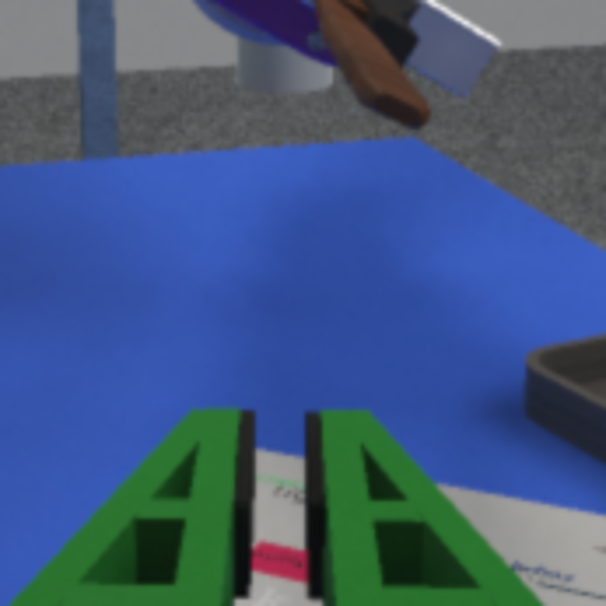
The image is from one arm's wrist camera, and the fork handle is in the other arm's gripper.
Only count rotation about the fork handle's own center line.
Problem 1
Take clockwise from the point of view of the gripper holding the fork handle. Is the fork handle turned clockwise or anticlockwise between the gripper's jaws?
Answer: Clockwise
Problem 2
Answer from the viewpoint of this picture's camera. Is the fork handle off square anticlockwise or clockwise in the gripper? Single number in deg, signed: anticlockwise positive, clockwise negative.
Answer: +5.3
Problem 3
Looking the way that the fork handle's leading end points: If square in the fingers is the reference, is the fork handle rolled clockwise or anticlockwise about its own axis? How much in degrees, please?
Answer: 5.3° clockwise
